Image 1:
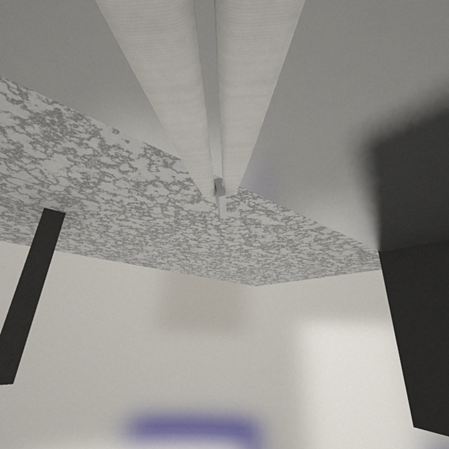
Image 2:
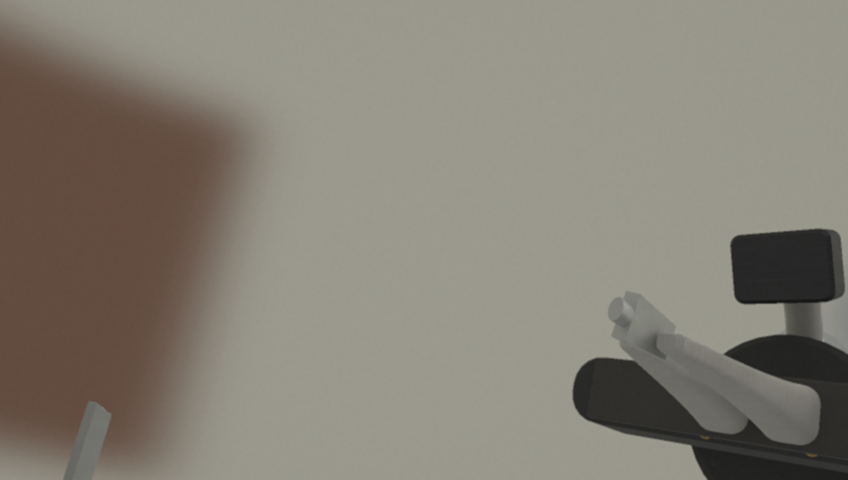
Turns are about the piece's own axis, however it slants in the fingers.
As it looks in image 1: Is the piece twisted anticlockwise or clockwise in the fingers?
Anticlockwise
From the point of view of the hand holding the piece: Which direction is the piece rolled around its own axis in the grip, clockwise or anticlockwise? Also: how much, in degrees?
10.3° anticlockwise
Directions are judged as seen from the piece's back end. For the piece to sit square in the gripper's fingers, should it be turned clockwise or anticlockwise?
Clockwise
